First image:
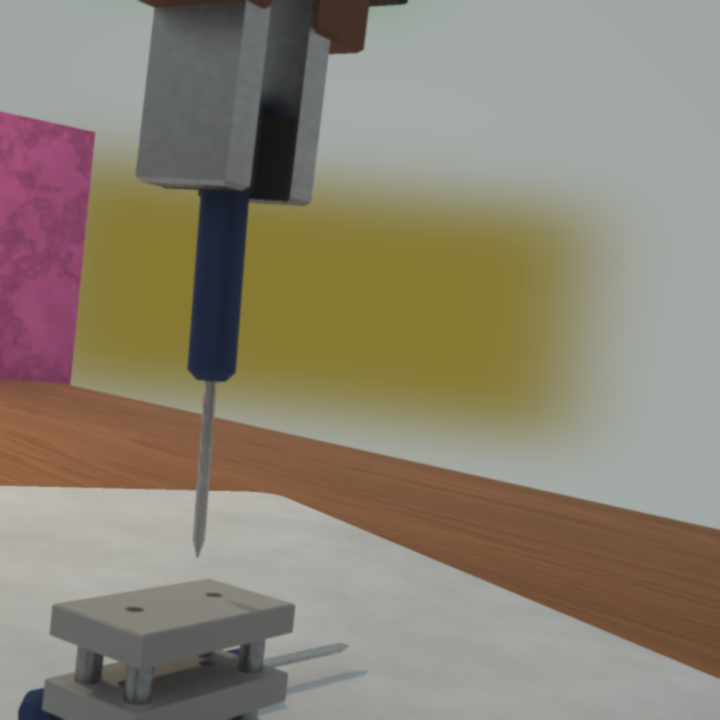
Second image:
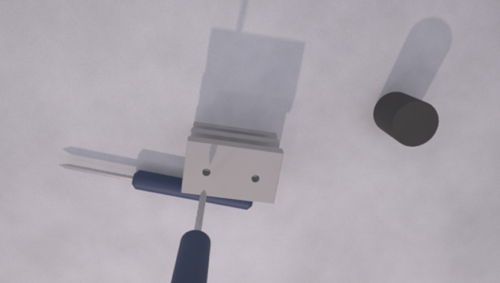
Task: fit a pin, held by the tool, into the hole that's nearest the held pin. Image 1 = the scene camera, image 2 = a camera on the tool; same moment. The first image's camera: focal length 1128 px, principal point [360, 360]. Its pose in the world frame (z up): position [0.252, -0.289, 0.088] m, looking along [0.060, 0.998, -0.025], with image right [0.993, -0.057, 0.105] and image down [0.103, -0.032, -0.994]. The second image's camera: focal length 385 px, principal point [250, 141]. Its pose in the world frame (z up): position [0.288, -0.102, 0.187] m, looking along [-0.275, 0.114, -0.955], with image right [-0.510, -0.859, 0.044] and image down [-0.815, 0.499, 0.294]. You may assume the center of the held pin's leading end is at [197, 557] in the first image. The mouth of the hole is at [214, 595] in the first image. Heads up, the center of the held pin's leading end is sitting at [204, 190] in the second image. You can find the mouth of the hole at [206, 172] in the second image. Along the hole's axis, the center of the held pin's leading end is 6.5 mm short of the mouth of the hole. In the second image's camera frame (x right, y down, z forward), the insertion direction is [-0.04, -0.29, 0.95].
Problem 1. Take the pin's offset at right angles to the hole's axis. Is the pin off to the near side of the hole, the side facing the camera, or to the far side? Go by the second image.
far

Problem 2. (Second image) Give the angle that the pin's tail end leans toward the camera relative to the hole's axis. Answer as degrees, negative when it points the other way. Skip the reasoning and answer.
-2

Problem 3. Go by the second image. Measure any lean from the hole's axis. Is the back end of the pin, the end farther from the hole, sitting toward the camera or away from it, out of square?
Away from it
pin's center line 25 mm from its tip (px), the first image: [206, 436]
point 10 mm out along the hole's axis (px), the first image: [219, 546]
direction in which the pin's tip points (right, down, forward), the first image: [-0.08, 1.00, 0.00]
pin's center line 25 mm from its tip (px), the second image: [199, 221]
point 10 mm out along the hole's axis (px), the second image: [204, 181]
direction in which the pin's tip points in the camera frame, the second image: [-0.04, -0.33, 0.94]
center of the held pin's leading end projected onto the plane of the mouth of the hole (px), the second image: [205, 184]
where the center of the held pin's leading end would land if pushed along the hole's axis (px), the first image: [194, 589]
